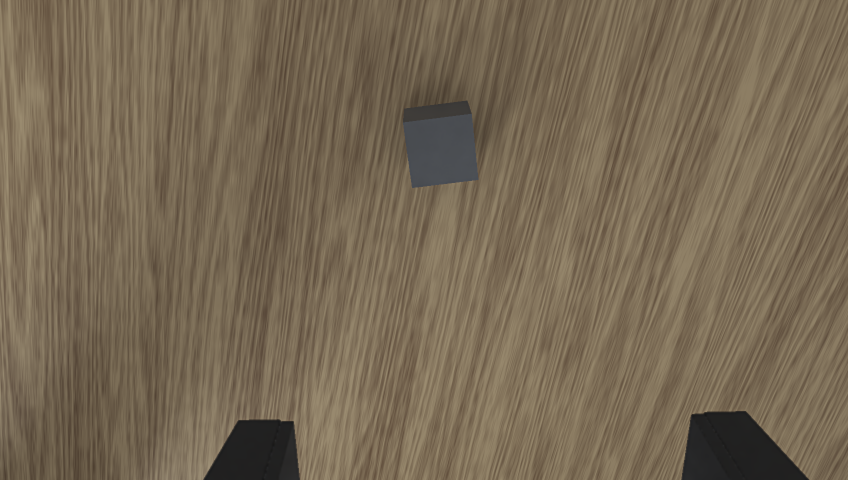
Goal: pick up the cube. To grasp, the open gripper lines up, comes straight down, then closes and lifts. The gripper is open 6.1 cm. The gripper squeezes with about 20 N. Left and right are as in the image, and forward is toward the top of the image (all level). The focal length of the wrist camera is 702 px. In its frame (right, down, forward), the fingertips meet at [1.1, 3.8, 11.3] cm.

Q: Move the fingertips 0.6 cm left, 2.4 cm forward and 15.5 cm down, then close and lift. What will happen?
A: It's held firmly, and lifts cleanly.
